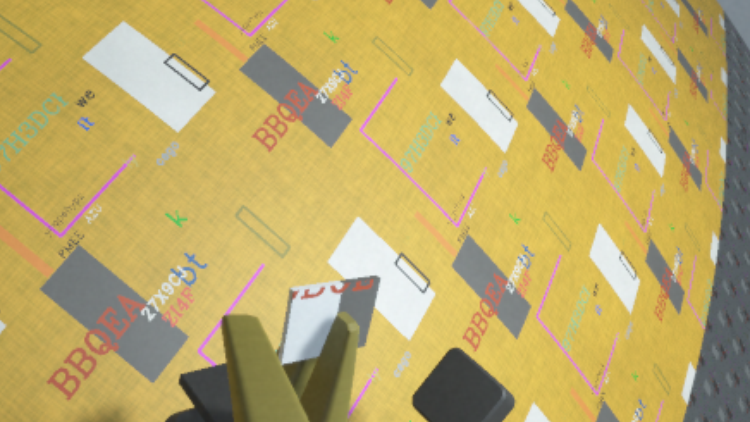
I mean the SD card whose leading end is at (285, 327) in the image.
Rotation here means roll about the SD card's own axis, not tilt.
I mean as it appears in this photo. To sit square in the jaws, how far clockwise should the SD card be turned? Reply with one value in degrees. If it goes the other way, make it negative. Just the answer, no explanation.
8.1
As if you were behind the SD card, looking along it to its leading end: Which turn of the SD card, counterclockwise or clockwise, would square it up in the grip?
Counterclockwise
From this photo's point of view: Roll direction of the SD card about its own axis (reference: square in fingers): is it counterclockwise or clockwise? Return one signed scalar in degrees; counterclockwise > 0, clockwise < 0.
8.1
